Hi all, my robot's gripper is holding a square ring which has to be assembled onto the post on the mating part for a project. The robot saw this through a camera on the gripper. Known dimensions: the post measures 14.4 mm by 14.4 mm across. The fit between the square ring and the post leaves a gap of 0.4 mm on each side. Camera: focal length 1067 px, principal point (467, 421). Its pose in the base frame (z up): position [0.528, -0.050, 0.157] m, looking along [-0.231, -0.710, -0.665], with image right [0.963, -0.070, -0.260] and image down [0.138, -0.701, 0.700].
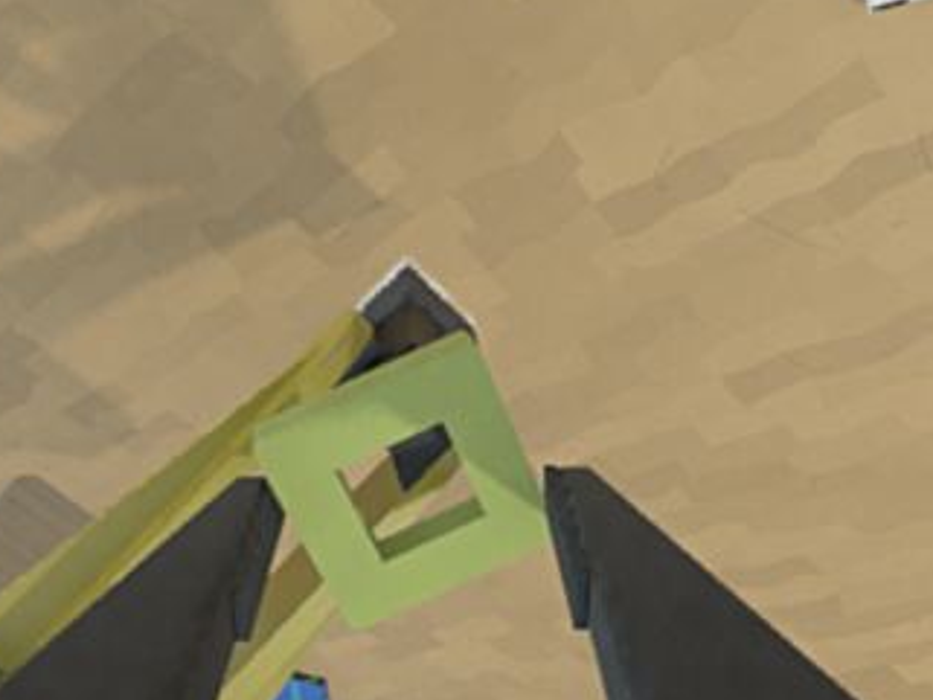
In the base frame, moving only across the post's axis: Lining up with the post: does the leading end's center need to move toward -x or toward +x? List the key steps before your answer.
Move to the right ≈ 1.3 mm, along [0.94, -0.08, -0.32]
Move further from the camera ≈ -5.6 mm, along [0.06, -0.91, 0.42]
x: 1.3 × 0.94 + -5.6 × 0.06 = 0.9 mm
=> +x

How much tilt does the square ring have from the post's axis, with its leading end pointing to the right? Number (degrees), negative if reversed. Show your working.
Leading end at (405, 473)
10 mm back along its center line: (416, 505)
If it were straight, that would be at (406, 504)
The difference has a component of 9.4 px to the right
At about 7.86 px/mm, that's 9.4 / 7.86 = 1.2 mm
Its back end leans asin(1.2 / 10) = 7° that way, so its leading end points to the left
=> -7

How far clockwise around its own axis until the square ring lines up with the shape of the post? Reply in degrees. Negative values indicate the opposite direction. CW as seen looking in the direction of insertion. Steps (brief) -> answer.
Across its leading end, its midline runs from (301, 521) to (509, 425)
Matched to the post, that would run from (327, 552) to (486, 392)
So it's rolled about 22° clockwise
=> -22

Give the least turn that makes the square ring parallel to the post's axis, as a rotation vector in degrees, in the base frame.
[-1, -6, 3]

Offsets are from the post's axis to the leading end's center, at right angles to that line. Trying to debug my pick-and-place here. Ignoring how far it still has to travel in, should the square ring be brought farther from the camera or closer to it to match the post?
Closer

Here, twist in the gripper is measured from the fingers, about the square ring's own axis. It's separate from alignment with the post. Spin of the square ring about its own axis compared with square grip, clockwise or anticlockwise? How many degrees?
Anticlockwise, 21°

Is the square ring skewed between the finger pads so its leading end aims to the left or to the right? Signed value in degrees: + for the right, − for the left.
-9

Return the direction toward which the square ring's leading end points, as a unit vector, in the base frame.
[-0.44, -0.38, -0.82]
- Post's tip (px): (412, 408)
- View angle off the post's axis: 20°
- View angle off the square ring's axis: 26°
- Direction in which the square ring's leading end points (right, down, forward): [-0.19, -0.37, 0.91]
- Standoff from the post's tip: 10.4 mm
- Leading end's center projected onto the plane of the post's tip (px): (405, 445)
